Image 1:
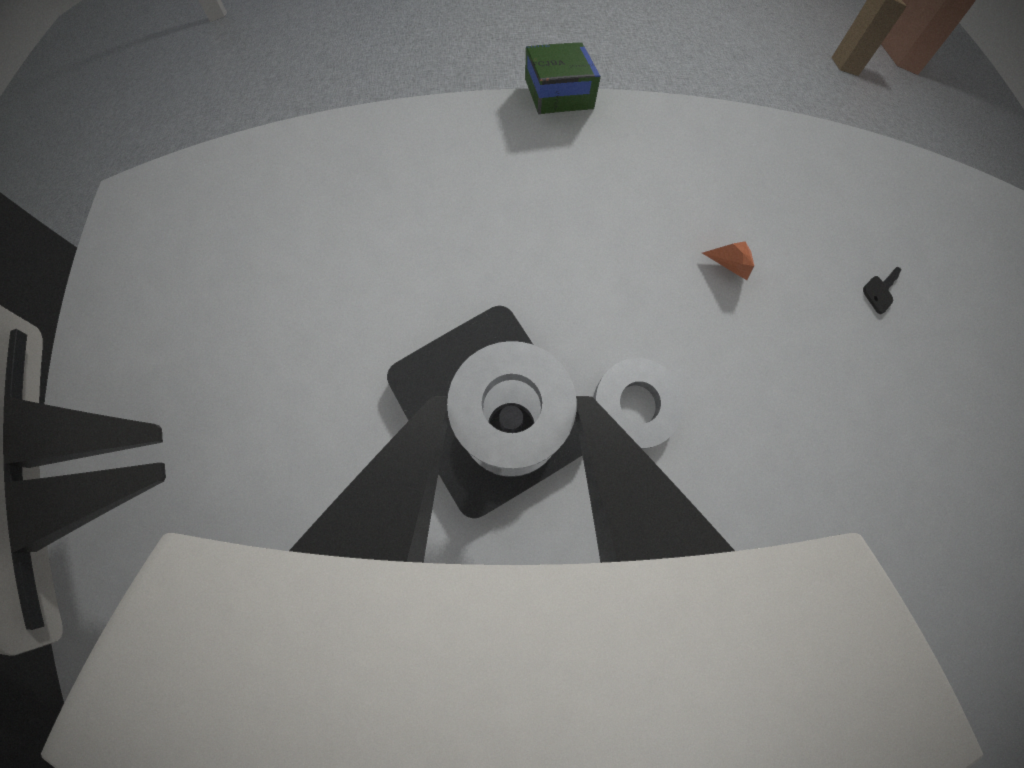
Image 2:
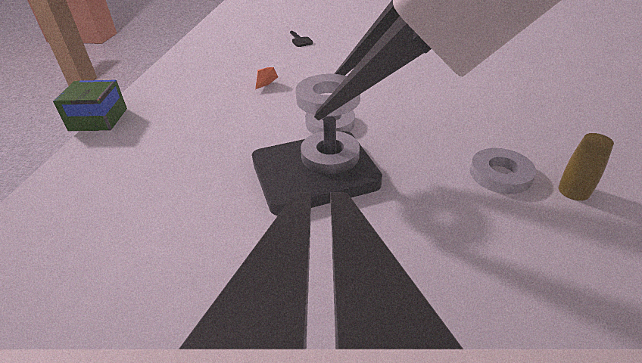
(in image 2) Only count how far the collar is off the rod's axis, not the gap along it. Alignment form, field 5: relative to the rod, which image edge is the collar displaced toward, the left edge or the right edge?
Left edge

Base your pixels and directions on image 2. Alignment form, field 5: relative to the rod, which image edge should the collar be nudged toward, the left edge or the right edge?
Right edge

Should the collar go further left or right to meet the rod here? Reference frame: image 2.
right
